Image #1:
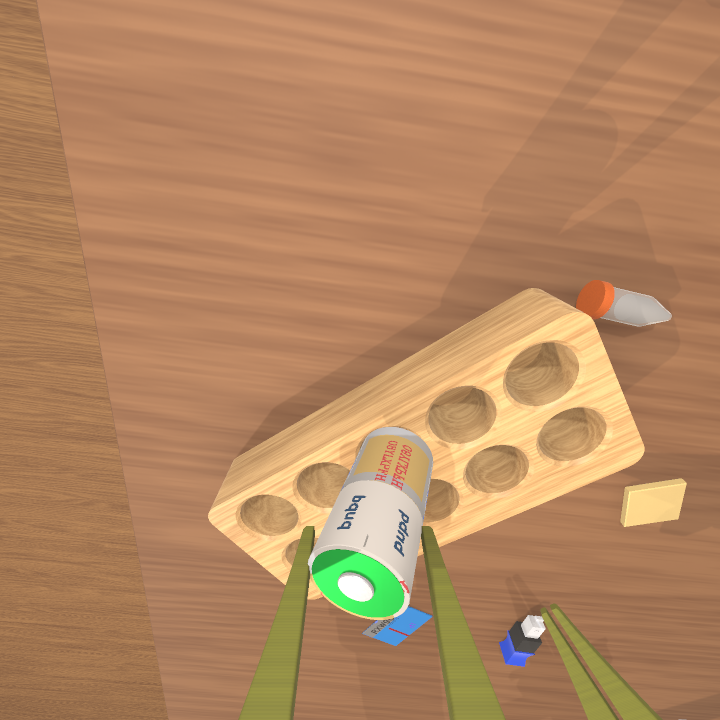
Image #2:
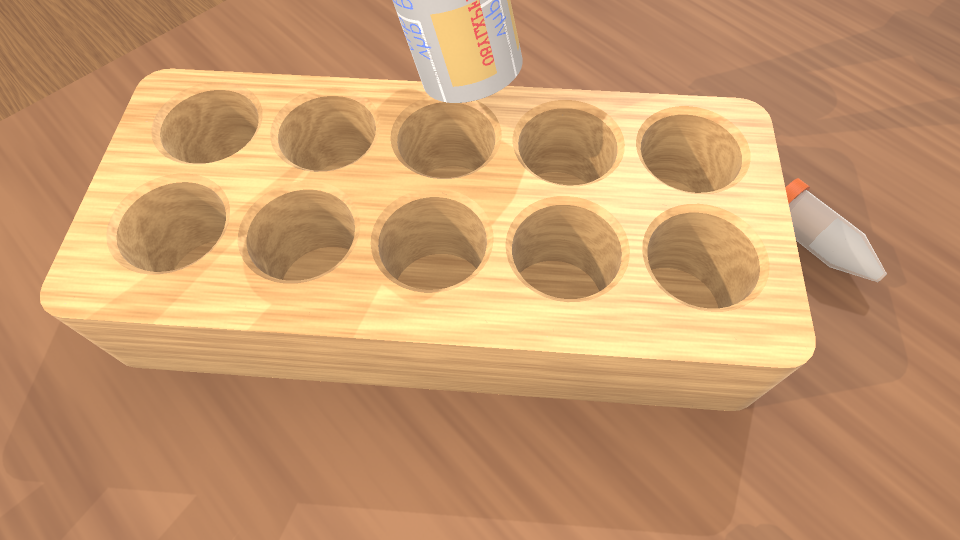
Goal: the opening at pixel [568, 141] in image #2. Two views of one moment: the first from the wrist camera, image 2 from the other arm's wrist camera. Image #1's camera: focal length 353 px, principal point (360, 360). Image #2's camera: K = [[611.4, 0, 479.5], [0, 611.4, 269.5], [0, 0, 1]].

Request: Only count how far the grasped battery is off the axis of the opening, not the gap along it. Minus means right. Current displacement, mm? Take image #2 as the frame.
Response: 33.1 mm

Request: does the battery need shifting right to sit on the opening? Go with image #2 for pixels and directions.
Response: yes

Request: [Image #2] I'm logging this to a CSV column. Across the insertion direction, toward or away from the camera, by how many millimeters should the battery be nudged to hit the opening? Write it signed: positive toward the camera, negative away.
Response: 11.2

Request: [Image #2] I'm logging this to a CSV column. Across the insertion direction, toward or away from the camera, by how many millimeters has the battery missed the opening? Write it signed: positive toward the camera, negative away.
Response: -11.2

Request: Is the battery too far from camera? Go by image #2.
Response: Yes

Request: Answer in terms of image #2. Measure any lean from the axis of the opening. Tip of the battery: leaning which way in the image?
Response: Right

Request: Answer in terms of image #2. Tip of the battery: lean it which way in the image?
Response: Left

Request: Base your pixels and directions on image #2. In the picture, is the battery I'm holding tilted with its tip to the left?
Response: No

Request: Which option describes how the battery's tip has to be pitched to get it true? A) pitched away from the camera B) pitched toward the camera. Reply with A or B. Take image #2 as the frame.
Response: A

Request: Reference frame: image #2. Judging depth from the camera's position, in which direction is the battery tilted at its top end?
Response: Away from the camera's position
